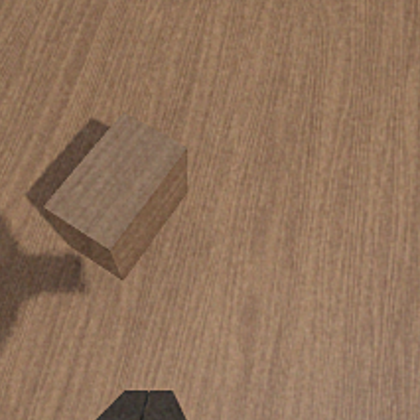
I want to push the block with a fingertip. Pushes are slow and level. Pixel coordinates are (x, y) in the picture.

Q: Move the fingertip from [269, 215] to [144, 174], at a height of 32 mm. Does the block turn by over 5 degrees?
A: Yes.
